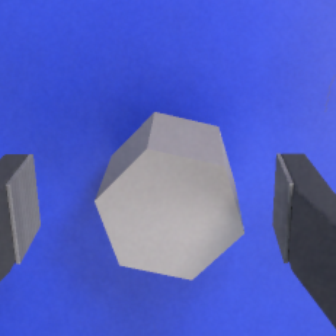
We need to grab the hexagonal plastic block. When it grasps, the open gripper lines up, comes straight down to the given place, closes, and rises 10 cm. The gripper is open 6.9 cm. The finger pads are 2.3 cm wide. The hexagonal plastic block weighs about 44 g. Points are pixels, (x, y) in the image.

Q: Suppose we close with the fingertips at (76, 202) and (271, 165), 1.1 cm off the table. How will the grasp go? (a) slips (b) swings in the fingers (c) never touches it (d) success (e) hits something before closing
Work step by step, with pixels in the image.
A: Way in: clear.
The fingers overlap it by 2.4 cm from their tips.
Width at the pads: 4.1 cm
Once gripped, the pads press on it head-on.
Weight: about 44 g
Center of mass: (172, 191), 0.1 cm horizontally from the middle of where it's gripped
The pads can hold that.
Answer: d
